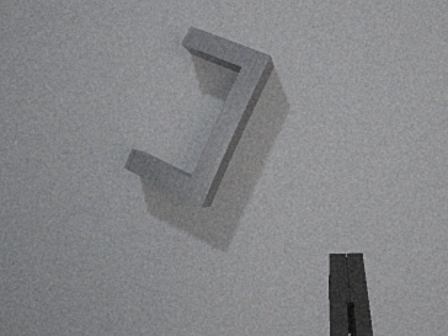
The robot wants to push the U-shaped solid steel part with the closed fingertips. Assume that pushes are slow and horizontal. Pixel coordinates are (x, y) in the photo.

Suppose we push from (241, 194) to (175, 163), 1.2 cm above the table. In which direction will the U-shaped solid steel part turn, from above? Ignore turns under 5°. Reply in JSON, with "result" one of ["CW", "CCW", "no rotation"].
{"result": "CW"}
